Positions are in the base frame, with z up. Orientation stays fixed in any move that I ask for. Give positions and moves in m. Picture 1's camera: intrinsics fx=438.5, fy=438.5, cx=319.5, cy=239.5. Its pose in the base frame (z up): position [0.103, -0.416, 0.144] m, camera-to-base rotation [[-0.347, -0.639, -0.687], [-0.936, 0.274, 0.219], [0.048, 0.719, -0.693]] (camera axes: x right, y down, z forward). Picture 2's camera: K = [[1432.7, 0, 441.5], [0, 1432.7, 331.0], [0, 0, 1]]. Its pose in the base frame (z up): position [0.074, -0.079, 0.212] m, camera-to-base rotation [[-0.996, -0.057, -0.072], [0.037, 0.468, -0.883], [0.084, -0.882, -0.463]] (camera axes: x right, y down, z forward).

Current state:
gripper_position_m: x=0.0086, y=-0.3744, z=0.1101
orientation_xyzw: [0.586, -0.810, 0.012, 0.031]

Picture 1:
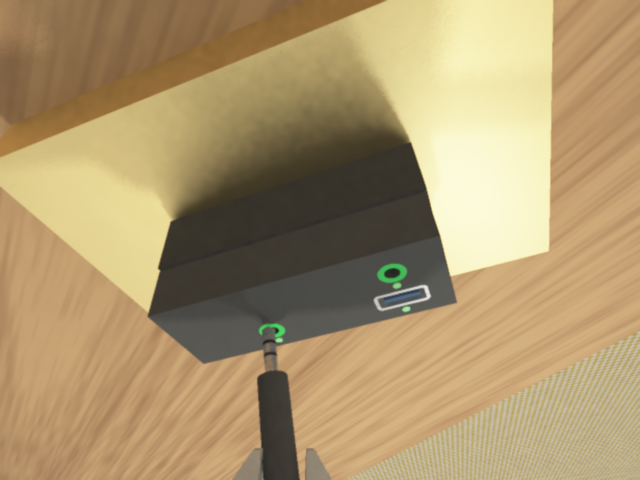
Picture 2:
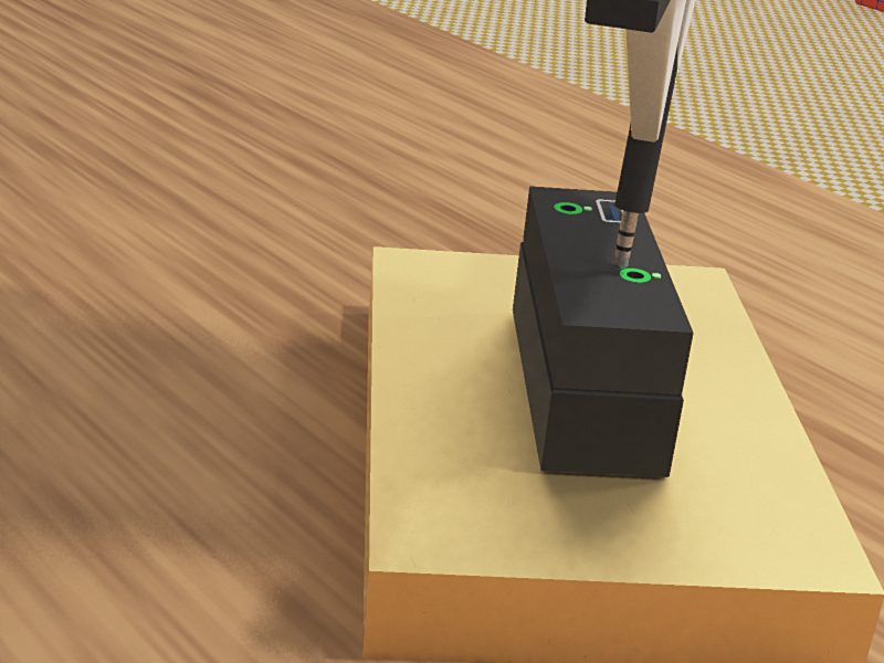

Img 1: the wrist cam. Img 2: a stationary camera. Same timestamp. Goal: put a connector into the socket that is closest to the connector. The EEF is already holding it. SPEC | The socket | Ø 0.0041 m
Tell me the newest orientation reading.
[0.586, -0.810, 0.012, 0.031]

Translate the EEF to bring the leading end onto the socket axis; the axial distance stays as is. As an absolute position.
x=0.0049, y=-0.3738, z=0.1101

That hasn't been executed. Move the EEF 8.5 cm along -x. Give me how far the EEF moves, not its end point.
x=-0.0850, y=0.0000, z=0.0000
